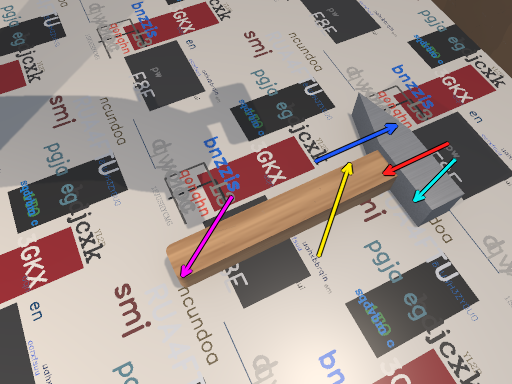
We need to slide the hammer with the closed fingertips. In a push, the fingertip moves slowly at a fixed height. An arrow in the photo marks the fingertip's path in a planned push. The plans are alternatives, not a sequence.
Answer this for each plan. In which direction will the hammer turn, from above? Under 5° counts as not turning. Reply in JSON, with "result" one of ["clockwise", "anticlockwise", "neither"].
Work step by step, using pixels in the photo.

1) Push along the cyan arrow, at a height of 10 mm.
Center of mass: [392, 168]
Path: [454, 160] to [415, 200]
Looking along the push, its line passes 28 mm left of the center of mass.
Pushing on the left turns it clockwise.
Answer: {"result": "clockwise"}

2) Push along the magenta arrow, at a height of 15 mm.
Center of mass: [392, 168]
Path: [231, 197] to [182, 275]
Looking along the push, its line passes 98 mm right of the center of mass.
Pushing on the right turns it counterclockwise.
Answer: {"result": "anticlockwise"}
